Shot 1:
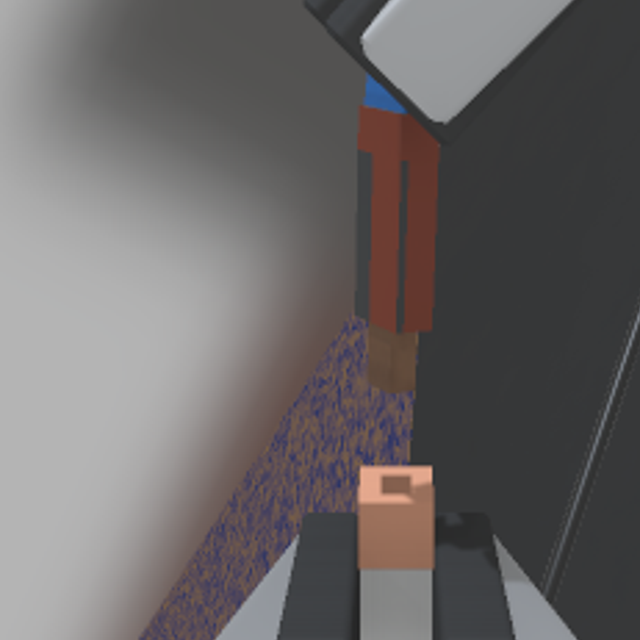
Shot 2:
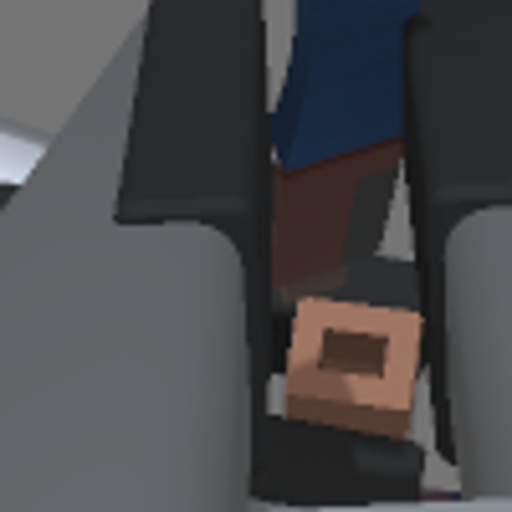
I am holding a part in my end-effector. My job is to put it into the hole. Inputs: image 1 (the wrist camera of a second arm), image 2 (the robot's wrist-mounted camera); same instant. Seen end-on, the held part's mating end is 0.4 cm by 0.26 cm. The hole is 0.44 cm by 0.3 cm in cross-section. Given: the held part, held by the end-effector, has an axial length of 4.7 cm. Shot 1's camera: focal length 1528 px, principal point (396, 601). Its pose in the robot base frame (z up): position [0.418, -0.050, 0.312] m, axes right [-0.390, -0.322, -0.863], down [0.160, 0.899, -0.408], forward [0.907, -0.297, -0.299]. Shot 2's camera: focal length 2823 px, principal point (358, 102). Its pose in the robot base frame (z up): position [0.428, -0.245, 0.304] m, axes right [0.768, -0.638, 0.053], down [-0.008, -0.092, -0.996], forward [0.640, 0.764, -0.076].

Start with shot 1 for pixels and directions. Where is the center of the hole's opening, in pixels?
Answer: (396, 484)
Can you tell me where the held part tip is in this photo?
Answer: (391, 387)
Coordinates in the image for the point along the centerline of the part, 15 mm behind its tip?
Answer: (395, 217)
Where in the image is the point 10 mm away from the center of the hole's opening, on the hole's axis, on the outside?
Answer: (396, 384)
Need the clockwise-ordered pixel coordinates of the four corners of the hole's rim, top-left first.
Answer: (380, 475), (411, 475), (412, 493), (380, 493)
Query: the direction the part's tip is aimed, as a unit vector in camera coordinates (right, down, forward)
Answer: [-0.03, 0.92, 0.40]
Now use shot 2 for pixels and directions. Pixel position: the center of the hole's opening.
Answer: (353, 352)
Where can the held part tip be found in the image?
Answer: (306, 278)
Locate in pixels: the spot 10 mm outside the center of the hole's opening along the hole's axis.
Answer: (353, 296)
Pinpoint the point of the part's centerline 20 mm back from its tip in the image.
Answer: (328, 158)
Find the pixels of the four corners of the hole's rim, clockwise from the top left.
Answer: (324, 327), (389, 336), (383, 378), (317, 369)
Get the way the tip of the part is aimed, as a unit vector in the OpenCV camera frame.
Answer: [-0.08, 0.40, 0.91]
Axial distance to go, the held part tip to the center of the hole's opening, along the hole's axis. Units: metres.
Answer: 0.0109 m
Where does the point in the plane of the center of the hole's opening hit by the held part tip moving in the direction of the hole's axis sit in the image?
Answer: (308, 340)
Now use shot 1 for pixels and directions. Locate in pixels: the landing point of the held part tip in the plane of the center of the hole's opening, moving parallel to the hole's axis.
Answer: (391, 497)
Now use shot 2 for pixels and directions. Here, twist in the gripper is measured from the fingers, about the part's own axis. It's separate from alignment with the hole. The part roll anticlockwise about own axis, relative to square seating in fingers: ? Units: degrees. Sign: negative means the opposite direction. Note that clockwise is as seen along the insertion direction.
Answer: 19
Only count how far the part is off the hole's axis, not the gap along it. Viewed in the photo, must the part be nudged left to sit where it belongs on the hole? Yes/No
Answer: No
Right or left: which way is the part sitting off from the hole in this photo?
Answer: left
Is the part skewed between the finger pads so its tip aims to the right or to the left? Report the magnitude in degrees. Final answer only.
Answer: Left, 5°
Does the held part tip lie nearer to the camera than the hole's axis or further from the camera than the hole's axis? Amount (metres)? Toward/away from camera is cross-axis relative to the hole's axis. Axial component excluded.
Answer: Further, 0.0009 m
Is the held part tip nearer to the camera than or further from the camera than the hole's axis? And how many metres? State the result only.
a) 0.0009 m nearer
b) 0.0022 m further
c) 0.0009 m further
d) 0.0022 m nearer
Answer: c
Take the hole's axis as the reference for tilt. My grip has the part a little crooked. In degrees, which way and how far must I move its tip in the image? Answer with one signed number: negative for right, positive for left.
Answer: -4°
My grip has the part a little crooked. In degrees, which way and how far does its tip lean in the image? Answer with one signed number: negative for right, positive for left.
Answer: 4°
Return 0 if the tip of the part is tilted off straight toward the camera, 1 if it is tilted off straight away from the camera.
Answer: 1
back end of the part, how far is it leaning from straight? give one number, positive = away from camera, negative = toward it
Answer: -2°
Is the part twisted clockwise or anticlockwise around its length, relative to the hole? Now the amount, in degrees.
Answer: Anticlockwise, 29°
